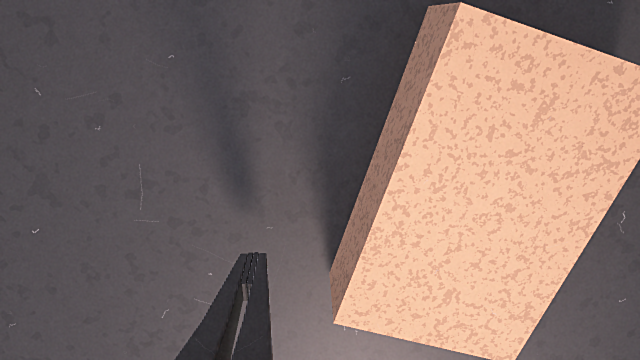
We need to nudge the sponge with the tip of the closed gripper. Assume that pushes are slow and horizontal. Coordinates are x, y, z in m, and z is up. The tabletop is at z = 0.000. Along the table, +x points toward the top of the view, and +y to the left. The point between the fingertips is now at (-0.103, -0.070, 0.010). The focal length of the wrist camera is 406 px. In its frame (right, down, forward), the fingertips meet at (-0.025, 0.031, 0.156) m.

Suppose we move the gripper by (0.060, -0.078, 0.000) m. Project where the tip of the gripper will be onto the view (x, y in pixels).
(478, 102)

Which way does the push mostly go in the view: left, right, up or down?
right

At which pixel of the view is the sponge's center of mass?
(473, 196)

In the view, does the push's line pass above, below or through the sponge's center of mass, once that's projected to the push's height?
Above it

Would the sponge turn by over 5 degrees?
Yes.
